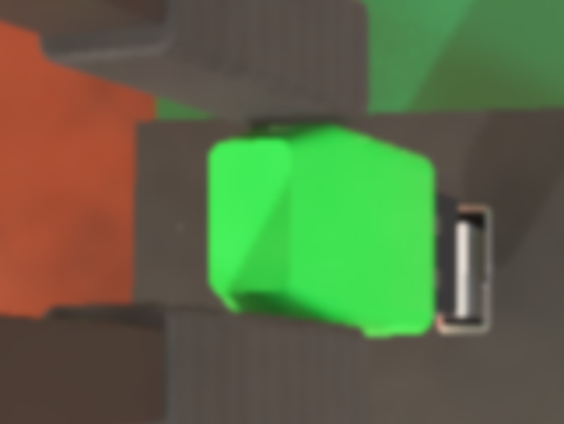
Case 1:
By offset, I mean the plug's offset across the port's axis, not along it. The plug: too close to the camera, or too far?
Too far
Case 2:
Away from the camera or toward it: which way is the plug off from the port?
away
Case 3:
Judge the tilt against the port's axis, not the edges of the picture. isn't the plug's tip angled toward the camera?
yes
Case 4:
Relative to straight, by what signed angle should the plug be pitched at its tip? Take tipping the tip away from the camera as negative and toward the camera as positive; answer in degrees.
-5°
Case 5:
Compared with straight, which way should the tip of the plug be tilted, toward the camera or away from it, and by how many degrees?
Away from the camera, 5°
